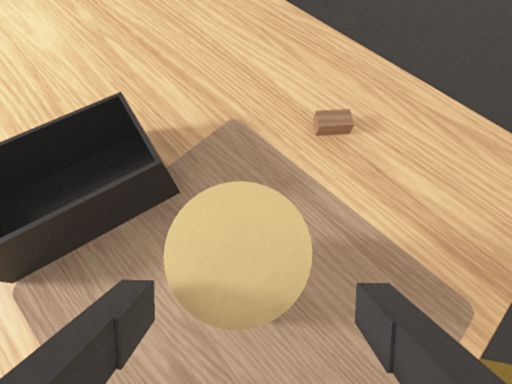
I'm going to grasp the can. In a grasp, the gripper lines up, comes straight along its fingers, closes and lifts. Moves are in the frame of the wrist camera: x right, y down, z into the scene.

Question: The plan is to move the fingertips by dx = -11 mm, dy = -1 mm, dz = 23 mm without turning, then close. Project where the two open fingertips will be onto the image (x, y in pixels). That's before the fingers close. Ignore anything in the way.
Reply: [150, 278] and [314, 281]

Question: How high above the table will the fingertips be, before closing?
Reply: 106 mm

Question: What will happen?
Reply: It's held firmly, and lifts cleanly.

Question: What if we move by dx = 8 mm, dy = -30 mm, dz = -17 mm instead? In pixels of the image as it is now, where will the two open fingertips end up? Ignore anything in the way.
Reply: [159, 231] and [399, 234]

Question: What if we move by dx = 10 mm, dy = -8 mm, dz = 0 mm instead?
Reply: [179, 278] and [379, 281]

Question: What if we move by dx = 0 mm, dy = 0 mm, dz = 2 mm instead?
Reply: [157, 297] and [353, 300]

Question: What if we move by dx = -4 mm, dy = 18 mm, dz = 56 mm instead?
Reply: [184, 290] and [313, 292]

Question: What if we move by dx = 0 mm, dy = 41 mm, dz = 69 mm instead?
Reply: [195, 319] and [315, 320]

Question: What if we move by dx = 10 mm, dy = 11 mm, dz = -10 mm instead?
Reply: [172, 343] and [394, 346]

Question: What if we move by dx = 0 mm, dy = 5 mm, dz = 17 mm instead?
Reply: [169, 296] and [341, 298]
